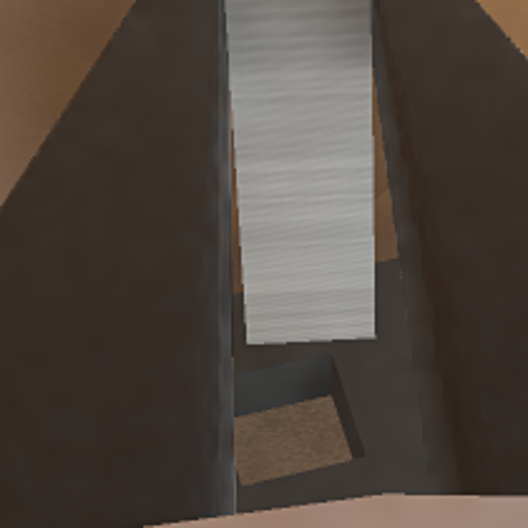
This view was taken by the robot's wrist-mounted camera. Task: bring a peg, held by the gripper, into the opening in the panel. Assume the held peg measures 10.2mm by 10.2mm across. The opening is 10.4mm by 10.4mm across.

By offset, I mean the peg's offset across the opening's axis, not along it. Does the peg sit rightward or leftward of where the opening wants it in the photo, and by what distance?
Rightward, 1.8 mm
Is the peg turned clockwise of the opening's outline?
Yes.
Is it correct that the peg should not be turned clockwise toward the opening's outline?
Yes
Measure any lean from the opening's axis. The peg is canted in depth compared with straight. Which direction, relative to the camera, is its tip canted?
Away from the camera
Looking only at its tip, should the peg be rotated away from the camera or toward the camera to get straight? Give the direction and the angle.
Toward the camera, 1.8°
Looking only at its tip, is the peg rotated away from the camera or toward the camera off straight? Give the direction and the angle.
Away from the camera, 1.8°
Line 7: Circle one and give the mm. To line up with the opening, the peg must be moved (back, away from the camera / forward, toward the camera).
Forward, toward the camera, 4.2 mm
